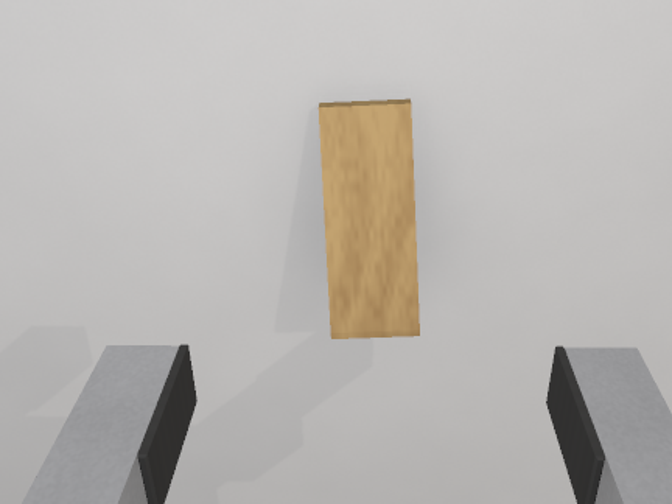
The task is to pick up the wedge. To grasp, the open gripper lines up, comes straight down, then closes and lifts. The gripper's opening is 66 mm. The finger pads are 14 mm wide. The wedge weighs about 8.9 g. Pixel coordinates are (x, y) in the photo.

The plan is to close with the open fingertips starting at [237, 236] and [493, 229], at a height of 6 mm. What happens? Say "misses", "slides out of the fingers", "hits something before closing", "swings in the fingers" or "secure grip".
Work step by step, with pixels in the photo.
Way in: clear.
The fingers overlap it by 10 mm from their tips.
Width at the pads: 21 mm
Once gripped, the pads press on it head-on.
Weight: about 8.9 g
Center of mass: [371, 237], 1 mm horizontally from the middle of where it's gripped
The pads can hold that.
Answer: secure grip
